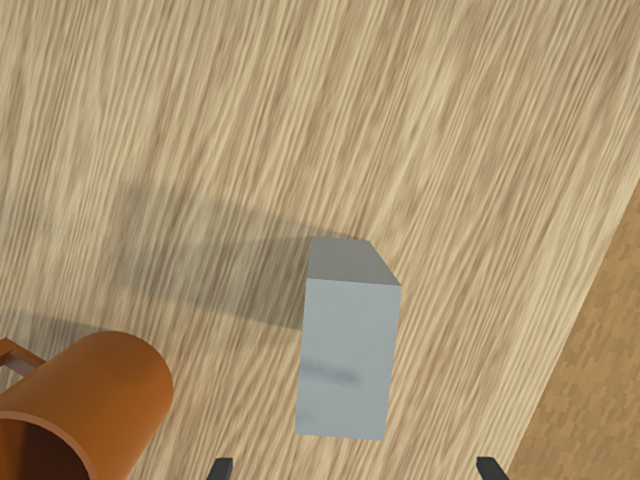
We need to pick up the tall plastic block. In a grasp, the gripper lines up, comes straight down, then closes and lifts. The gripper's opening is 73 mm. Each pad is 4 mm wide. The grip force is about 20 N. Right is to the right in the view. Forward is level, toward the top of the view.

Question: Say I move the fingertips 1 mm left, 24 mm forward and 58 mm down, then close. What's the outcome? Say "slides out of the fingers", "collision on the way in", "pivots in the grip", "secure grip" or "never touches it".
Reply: secure grip

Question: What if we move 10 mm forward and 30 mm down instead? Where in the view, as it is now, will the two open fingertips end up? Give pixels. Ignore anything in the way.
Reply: (248, 383) and (448, 382)
